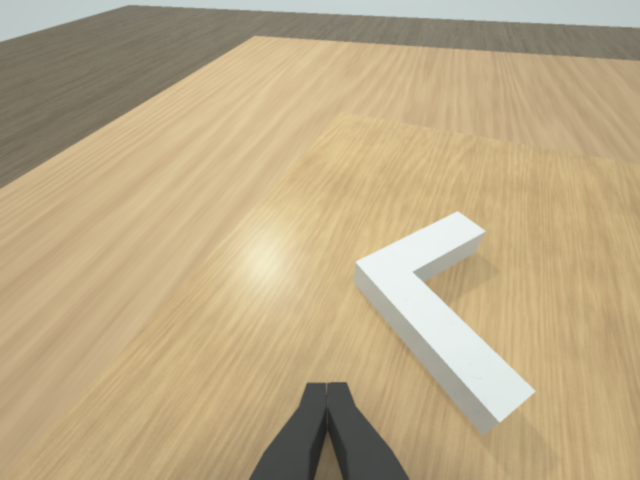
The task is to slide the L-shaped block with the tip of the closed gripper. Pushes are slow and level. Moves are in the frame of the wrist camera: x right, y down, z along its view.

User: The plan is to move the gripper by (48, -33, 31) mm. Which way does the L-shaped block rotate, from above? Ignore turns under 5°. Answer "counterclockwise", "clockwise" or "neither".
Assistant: neither
